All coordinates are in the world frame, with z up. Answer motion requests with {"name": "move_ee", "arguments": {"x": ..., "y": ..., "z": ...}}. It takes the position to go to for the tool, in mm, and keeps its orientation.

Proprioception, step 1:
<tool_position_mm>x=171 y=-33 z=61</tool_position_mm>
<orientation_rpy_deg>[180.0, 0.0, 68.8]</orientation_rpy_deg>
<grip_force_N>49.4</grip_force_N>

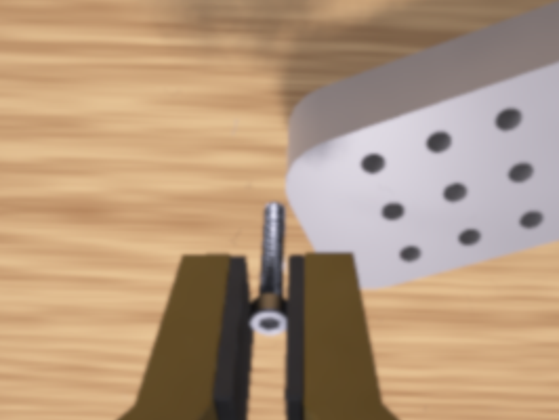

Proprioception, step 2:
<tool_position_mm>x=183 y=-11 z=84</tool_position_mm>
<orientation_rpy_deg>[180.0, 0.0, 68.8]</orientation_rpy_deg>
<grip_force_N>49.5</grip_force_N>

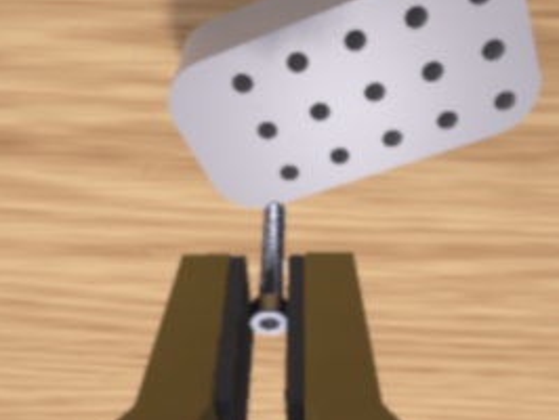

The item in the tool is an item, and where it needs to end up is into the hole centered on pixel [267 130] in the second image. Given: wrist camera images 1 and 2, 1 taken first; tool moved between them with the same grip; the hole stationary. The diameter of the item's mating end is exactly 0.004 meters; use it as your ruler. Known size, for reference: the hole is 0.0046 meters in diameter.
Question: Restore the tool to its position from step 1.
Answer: {"name": "move_ee", "arguments": {"x": 171, "y": -33, "z": 61}}
